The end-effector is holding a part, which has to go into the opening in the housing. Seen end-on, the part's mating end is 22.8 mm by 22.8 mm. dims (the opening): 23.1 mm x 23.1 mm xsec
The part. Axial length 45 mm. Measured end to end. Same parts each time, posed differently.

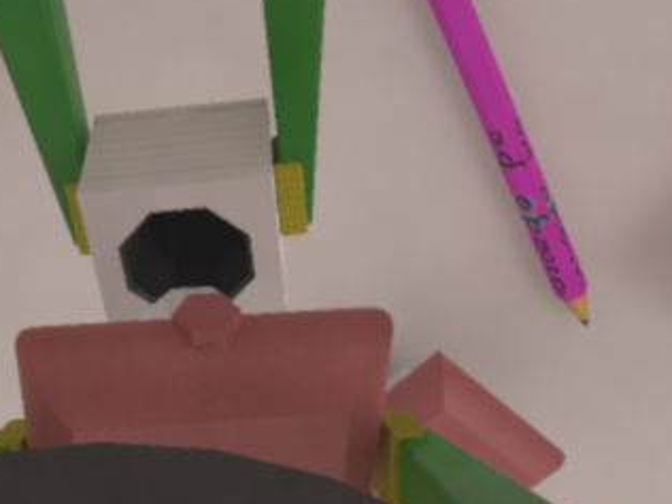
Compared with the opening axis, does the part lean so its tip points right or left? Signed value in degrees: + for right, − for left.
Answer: -6
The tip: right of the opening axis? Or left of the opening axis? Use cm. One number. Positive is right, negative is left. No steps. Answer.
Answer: +0.15
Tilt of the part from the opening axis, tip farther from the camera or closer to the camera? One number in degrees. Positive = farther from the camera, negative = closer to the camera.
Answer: +1
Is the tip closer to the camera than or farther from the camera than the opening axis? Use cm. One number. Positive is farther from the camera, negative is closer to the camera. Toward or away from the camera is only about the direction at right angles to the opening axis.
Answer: +0.86

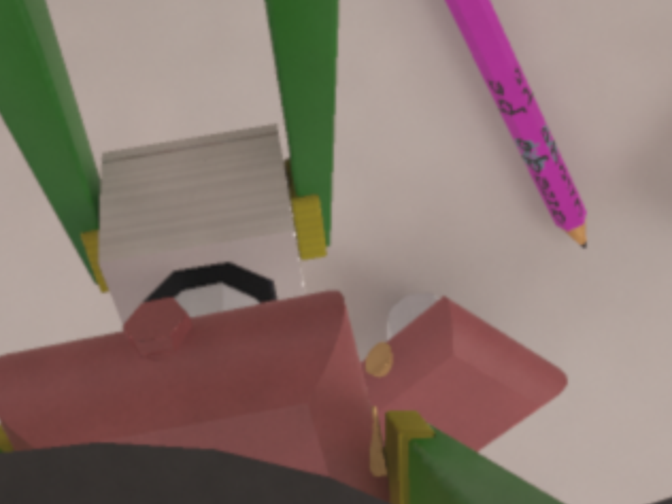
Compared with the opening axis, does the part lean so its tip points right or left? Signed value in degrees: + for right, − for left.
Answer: +4
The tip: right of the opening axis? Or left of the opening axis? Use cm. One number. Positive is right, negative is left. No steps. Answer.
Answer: 0.00
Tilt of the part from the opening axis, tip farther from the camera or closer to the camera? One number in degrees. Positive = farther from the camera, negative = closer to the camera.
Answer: +11
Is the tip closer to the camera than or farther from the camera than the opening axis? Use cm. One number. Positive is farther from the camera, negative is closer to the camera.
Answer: 0.00

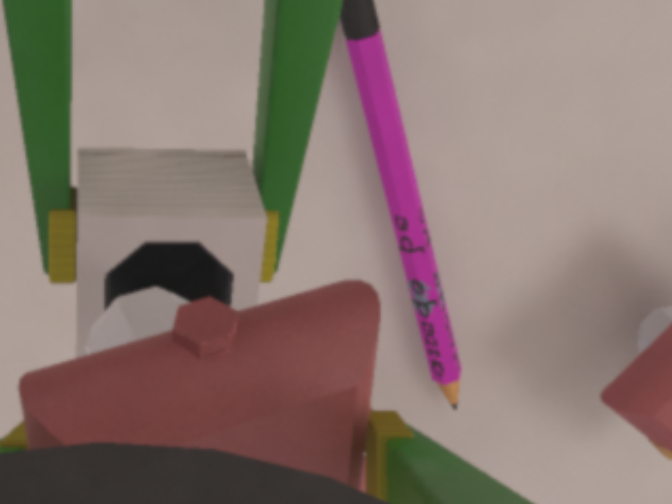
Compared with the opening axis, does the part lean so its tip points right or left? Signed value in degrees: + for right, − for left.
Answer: -15
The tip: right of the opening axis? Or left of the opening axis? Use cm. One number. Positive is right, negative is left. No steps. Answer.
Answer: -0.62
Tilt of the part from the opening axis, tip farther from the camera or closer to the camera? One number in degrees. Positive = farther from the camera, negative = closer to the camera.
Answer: -8
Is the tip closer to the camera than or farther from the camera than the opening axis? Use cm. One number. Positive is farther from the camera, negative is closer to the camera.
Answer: -0.08

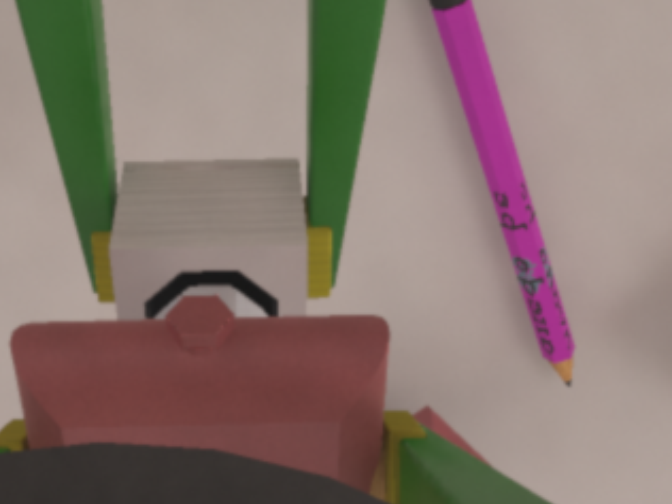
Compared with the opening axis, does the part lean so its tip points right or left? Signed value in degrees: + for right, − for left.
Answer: 0
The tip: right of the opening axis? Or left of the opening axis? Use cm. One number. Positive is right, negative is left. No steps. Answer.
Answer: 0.00
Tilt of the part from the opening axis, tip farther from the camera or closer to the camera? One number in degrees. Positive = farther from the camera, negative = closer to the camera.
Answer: 0
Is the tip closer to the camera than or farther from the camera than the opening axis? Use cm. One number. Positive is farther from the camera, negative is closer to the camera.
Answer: 0.00

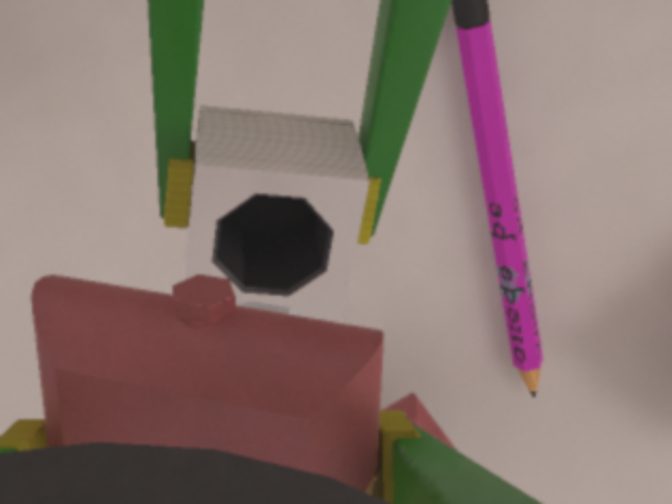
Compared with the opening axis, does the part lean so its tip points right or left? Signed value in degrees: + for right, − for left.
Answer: +20
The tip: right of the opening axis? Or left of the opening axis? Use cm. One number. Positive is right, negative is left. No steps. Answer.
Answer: -0.15
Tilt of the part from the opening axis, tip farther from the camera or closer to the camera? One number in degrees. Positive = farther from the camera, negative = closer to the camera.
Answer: +5
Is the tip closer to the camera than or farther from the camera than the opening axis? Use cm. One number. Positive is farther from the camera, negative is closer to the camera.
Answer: +0.41

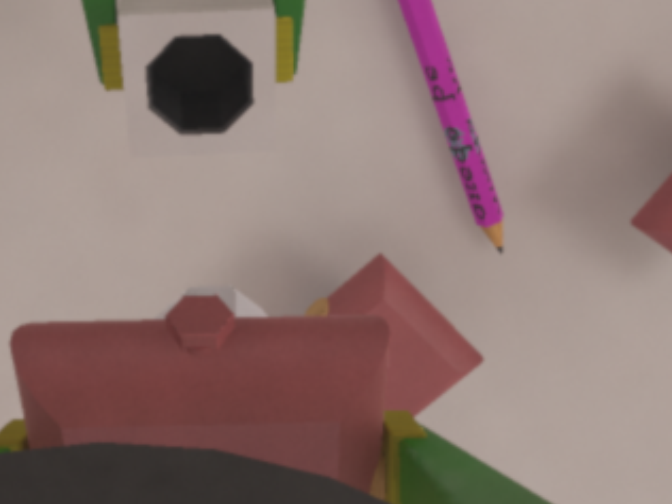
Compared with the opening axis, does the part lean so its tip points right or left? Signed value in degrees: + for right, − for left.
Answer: +4
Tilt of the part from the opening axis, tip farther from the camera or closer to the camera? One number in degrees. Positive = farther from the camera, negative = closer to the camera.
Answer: -6
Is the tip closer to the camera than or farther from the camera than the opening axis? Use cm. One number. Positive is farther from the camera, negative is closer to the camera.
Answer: +2.25

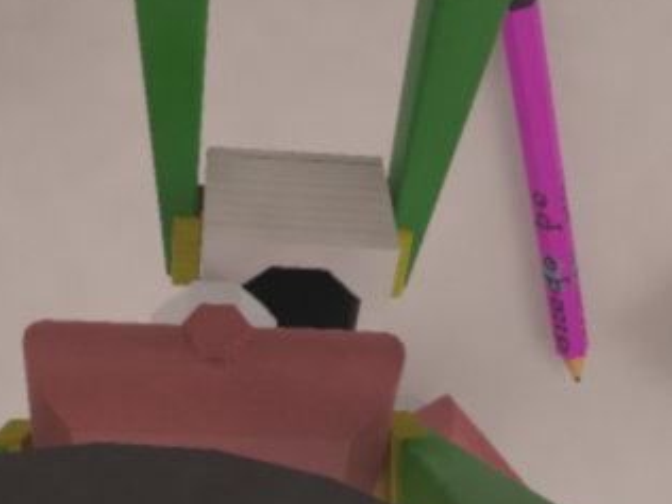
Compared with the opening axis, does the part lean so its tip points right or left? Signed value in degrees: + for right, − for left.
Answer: 0
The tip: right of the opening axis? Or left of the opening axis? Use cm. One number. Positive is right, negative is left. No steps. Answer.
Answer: -1.50
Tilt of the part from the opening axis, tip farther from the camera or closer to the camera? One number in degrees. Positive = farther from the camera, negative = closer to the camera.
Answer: 0
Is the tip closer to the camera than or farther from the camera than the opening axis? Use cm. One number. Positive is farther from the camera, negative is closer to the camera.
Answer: -0.14

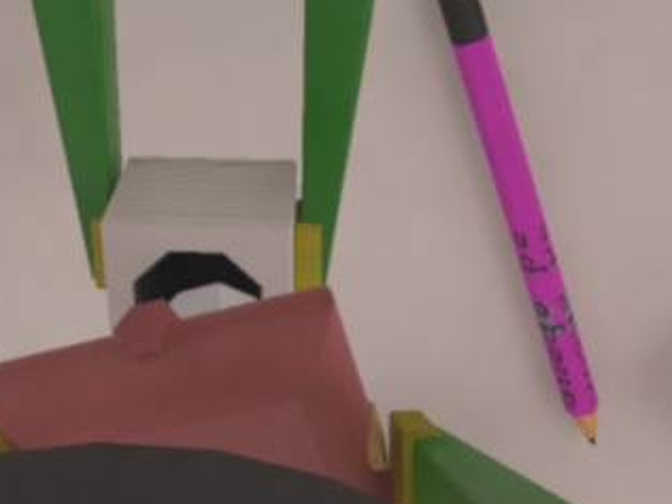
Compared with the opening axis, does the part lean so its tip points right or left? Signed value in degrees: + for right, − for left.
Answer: -7
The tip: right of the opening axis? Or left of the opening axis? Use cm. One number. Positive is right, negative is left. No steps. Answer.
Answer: +0.37
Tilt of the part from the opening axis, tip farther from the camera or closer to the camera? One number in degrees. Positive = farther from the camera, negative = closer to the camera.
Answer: -5
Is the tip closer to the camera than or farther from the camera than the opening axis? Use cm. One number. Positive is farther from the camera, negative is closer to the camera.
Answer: -0.10
